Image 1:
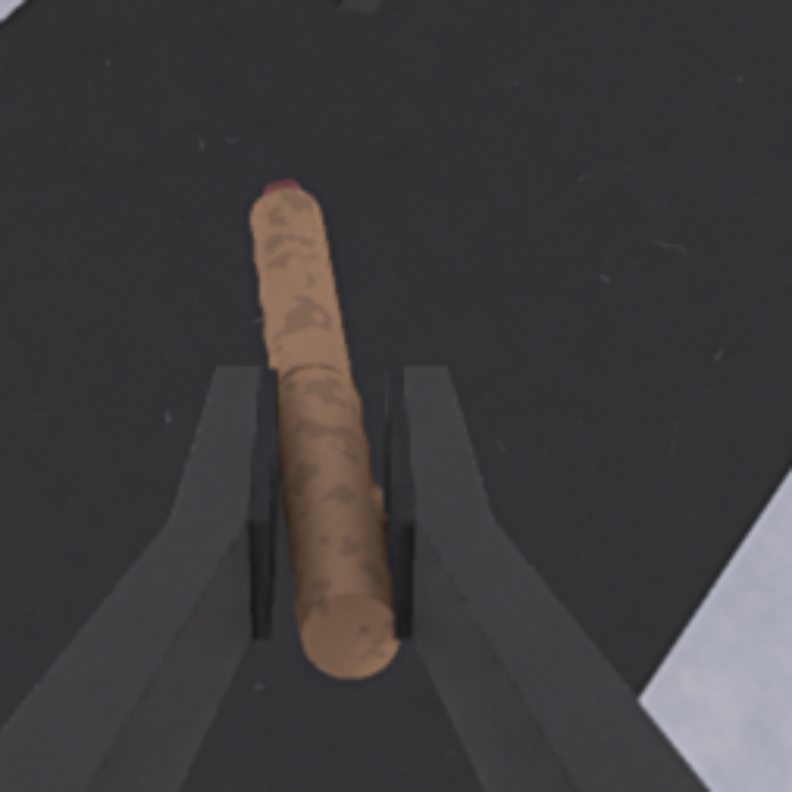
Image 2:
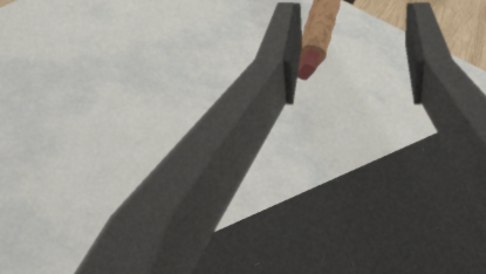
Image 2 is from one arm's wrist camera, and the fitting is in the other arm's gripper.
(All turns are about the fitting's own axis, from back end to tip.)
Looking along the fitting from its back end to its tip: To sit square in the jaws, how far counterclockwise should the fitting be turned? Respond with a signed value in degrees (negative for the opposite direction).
-10
